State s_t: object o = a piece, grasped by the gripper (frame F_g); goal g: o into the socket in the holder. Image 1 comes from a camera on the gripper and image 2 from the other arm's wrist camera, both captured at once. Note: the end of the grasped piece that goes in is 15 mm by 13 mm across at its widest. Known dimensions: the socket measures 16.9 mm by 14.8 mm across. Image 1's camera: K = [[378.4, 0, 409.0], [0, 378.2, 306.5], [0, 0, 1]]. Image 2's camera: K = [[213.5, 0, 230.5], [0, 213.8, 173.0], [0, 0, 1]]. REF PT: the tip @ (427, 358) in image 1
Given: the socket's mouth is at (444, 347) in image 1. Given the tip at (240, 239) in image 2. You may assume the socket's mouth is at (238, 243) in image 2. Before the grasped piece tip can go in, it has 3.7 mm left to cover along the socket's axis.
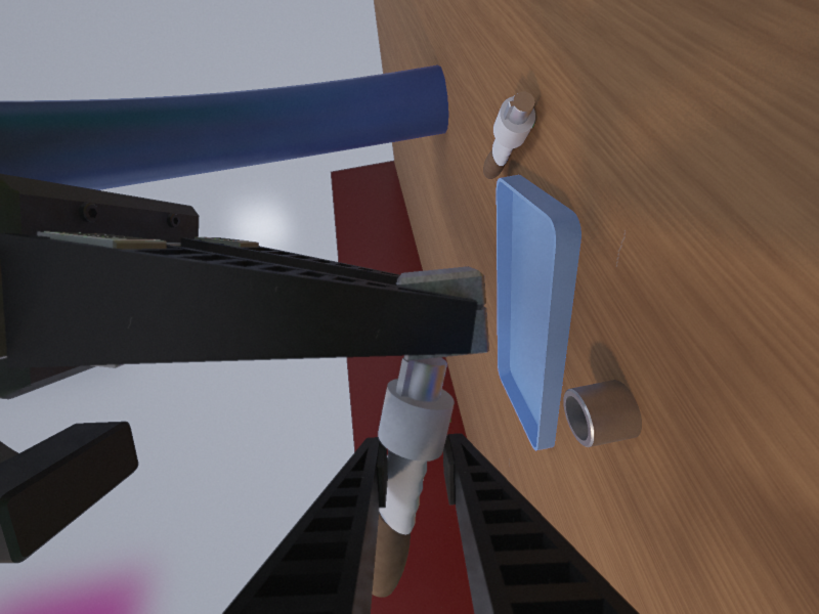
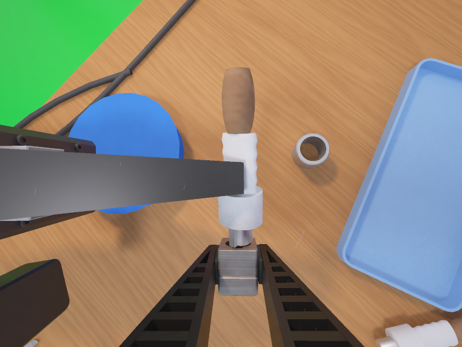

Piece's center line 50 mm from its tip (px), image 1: (398, 496)
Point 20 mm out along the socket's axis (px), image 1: (449, 406)
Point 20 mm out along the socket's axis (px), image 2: (237, 208)
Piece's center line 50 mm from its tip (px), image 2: (239, 148)
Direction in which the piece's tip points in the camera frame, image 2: [0.03, 0.97, 0.26]
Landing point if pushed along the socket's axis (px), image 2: (240, 246)
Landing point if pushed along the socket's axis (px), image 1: (426, 347)
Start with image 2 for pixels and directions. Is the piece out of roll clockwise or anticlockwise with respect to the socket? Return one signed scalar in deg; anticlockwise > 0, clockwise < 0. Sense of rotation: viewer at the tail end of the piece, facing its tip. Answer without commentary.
-32
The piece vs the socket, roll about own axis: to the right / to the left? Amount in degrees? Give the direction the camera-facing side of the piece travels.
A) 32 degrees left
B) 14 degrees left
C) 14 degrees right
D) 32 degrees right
A
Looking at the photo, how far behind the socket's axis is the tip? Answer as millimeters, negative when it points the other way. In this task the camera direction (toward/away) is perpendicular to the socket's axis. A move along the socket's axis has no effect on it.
-5
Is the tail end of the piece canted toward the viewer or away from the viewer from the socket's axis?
Toward
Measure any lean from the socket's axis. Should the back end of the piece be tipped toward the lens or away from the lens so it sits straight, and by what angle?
Away from the lens, 17°
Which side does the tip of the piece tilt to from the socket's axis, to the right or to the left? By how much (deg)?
0 degrees
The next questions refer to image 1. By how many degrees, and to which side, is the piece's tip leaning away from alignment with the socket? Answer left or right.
17 degrees, right
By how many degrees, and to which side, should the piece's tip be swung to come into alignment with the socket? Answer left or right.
17 degrees, left
